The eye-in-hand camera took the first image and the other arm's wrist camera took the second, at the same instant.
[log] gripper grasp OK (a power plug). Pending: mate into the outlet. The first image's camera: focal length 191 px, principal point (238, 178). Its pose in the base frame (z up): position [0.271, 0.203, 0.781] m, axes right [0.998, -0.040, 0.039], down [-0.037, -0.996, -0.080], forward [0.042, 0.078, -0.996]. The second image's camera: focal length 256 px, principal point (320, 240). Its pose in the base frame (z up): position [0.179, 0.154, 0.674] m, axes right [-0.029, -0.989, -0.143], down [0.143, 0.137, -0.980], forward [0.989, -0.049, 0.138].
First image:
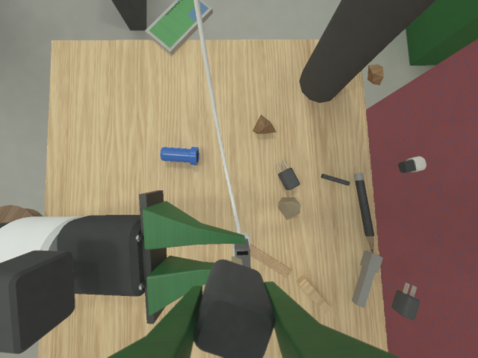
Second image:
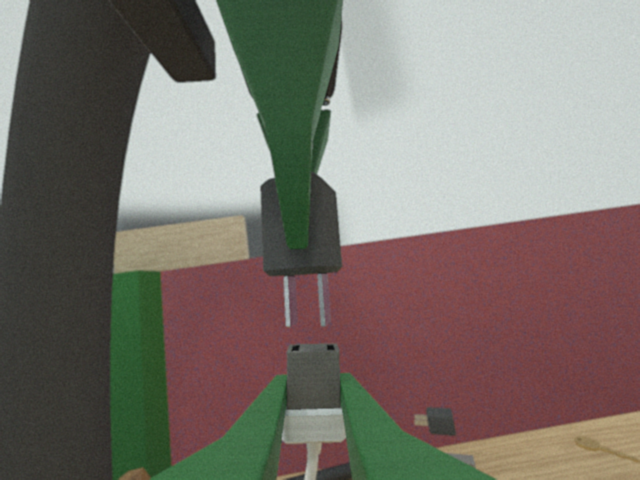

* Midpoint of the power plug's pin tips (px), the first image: (232, 268)
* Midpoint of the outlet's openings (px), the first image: (242, 262)
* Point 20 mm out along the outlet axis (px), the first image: (244, 279)
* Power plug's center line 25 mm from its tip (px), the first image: (233, 291)
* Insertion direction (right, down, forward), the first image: [-0.03, -0.05, 1.00]
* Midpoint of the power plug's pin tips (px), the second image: (308, 325)
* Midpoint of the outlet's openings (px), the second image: (313, 347)
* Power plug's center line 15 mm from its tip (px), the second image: (306, 281)
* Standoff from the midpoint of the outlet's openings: 9.3 mm
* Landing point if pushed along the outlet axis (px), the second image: (309, 353)
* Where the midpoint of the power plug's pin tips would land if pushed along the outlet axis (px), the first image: (232, 261)

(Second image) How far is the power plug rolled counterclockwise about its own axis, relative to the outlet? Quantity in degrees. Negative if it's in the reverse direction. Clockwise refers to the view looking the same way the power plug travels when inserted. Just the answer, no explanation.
-22

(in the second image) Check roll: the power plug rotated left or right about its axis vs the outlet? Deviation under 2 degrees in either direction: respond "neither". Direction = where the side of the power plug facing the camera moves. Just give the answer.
Left

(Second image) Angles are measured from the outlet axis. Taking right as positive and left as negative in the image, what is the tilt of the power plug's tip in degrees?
3°

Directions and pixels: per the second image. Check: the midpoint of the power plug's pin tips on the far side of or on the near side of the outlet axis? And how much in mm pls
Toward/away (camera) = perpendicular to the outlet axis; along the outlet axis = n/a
6.6 mm to the near side

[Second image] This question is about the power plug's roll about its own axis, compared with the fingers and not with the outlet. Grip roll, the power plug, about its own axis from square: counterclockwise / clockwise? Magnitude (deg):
22 degrees clockwise

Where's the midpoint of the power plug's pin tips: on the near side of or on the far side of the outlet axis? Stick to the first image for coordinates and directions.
Near side

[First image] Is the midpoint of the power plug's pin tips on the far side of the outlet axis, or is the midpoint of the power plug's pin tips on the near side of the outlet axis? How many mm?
1.5 mm to the near side
